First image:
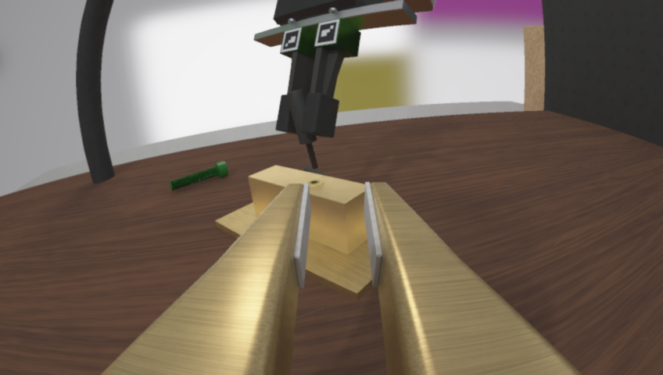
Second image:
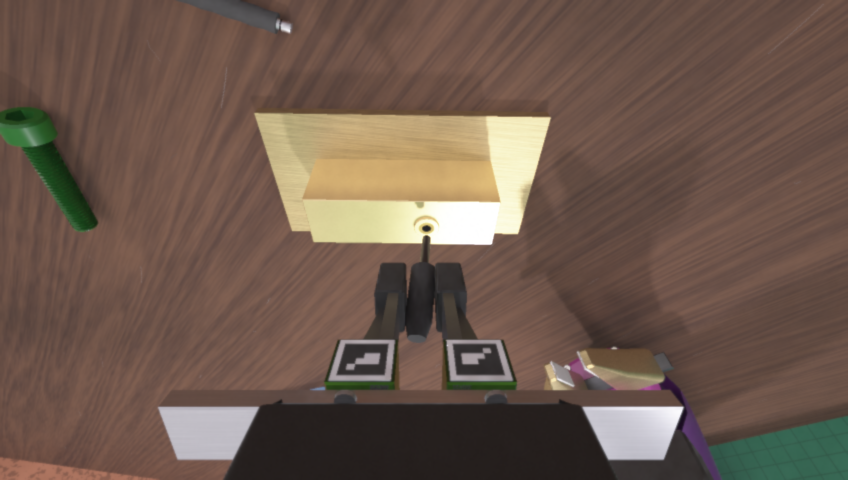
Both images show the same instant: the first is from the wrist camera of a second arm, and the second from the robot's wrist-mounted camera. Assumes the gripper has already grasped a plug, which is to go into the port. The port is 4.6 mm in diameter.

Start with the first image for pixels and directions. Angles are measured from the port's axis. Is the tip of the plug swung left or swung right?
It's swung right.
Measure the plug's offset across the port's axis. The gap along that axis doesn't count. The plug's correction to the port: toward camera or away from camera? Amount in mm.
Toward camera, 1.7 mm.
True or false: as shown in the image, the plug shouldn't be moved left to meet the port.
False
